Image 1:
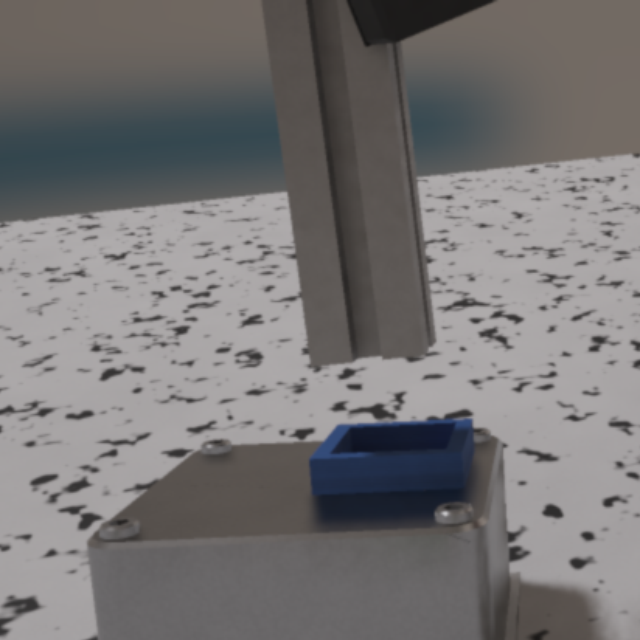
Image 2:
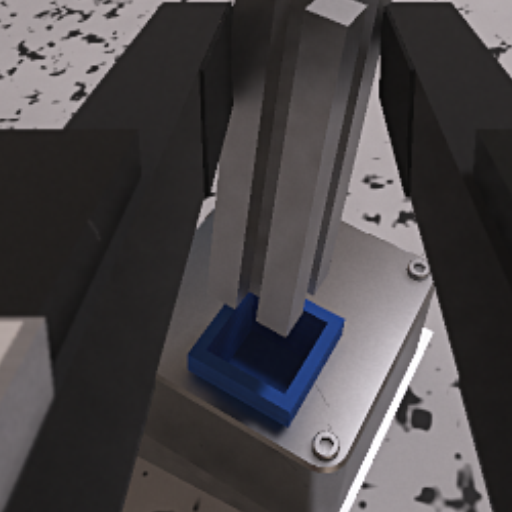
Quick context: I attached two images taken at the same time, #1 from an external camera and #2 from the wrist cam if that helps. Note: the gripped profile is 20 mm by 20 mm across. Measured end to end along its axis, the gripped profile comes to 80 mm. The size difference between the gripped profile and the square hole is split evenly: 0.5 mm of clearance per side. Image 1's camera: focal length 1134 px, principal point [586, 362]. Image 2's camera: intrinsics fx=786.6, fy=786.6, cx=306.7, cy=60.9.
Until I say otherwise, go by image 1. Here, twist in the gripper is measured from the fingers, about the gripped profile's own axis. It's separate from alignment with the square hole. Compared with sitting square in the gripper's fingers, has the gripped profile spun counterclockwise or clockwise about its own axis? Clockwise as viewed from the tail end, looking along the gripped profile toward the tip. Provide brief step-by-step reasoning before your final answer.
Across its tip, its midline runs from [322, 359] to [430, 348]
Square in the fingers, that would run from [323, 362] to [427, 346]
So it's rolled about 28° clockwise
Answer: Clockwise
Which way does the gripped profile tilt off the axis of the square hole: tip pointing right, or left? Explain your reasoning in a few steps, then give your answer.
Tip at [376, 354]
50 mm back along its center line: [341, 77]
If it were straight, that would be at [356, 75]
The difference has a component of 15.0 px left
At about 5.75 px/mm, that's 15.0 / 5.75 = 2.6 mm
Its tail end leans asin(2.6 / 50) = 3° that way, so its tip points right
Answer: Right
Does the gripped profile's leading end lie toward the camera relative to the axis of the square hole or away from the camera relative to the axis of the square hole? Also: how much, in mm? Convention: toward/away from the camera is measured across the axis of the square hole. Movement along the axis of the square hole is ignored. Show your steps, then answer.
Image 1: tip at [376, 354], square hole at [396, 437]
Image 2: tip at [269, 283], square hole at [268, 336]
Let g be the gap along the axis, d the offset away from image 1's camera, and s the offset to the right in image 1
s ≈ -2.5 mm
In image 1 it looks 15.6 mm out along the axis: 0.97 g + 0.23 d = 15.6
In image 2 it looks -0.7 mm across the axis (right is positive): 0.95 d - 0.3 s = -0.7
Solving: g = 16.4 mm, d = -1.5 mm
Answer: 1.5 mm toward
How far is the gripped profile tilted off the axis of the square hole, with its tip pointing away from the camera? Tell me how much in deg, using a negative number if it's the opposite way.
-3
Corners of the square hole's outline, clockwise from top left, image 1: [350, 427], [456, 422], [446, 448], [329, 454]
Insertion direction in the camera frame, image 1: [0.04, 0.98, 0.18]
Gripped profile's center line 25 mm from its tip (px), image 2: [281, 206]
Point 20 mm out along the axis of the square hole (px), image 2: [272, 284]
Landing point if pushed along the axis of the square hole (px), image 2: [266, 325]
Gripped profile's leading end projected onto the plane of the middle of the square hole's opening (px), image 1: [382, 440]
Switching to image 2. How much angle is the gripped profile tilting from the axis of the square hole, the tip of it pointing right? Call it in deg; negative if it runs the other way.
-3
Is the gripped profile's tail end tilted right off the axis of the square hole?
Yes
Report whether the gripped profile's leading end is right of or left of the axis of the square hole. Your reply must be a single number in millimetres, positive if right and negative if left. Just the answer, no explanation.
-0.7
